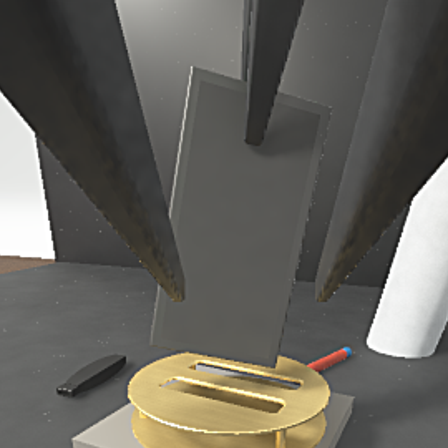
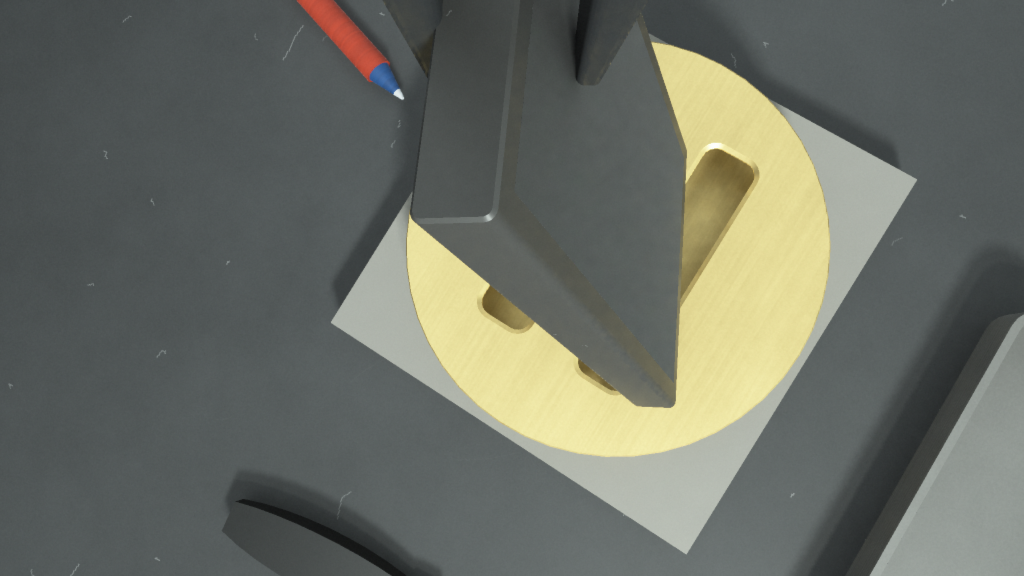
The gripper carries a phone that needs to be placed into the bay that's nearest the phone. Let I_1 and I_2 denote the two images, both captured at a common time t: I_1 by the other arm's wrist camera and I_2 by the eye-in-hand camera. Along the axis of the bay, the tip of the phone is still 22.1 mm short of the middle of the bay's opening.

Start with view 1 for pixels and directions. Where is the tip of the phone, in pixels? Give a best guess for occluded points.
(213, 356)

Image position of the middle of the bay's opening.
(220, 393)

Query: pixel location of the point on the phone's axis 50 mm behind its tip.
(230, 265)

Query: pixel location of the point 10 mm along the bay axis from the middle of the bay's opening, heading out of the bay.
(220, 377)

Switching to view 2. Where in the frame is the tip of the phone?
(660, 272)

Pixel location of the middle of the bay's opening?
(666, 268)

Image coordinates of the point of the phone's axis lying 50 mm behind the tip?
(621, 201)

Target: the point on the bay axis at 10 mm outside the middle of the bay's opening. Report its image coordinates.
(667, 264)

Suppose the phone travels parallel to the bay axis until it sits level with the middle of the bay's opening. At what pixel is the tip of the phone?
(658, 281)

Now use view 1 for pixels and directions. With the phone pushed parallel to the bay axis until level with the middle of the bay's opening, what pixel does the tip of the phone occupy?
(213, 391)

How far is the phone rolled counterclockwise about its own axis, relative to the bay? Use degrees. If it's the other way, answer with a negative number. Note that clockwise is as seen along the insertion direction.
29

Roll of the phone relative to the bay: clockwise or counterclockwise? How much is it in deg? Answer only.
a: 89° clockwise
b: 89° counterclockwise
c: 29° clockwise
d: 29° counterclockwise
d

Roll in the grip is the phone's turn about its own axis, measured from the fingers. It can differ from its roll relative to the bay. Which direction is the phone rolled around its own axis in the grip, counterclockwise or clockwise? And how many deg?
clockwise, 6°

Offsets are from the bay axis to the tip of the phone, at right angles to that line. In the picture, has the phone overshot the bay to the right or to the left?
It has overshot to the left.

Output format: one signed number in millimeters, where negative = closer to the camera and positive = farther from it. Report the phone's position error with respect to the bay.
2.0

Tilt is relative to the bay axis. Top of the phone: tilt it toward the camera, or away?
Toward

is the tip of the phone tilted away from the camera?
no

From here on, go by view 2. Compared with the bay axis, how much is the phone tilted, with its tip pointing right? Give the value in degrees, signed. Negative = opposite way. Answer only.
11
